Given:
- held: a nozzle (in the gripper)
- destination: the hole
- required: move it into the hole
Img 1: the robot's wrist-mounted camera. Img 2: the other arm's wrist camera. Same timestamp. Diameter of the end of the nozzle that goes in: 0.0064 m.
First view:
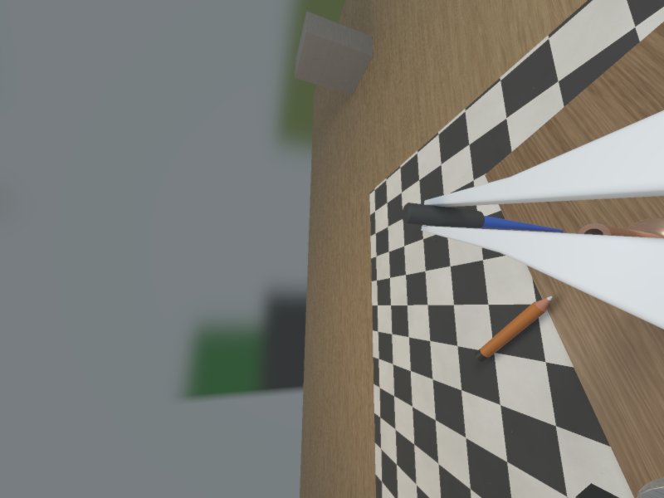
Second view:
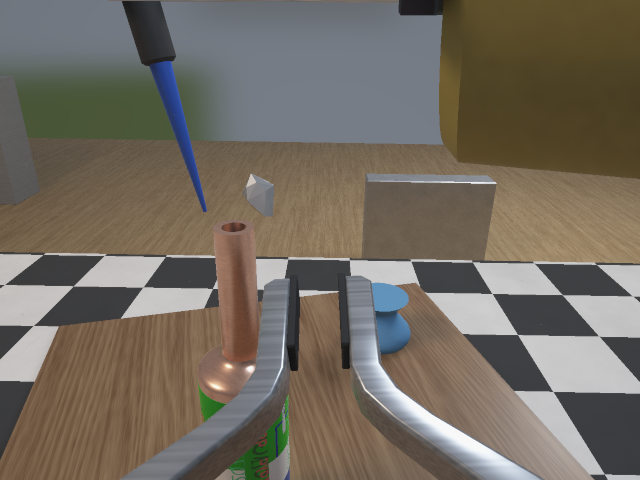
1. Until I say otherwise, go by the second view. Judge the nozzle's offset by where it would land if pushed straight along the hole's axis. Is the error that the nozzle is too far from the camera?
Yes
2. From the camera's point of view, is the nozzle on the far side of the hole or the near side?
The far side
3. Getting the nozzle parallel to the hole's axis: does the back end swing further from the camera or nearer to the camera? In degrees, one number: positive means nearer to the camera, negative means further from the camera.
7
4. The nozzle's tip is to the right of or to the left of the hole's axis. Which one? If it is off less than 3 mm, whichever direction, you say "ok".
Left
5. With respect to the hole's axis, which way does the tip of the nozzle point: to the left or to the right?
Right
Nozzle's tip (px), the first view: (562, 231)
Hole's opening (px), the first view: (592, 236)
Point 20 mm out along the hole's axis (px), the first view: (565, 232)
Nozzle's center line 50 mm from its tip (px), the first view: (471, 220)
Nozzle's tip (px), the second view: (205, 211)
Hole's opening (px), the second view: (233, 227)
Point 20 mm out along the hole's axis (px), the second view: (229, 165)
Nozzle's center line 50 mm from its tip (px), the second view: (155, 48)
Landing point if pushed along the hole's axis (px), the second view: (206, 220)
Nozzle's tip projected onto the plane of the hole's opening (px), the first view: (566, 231)
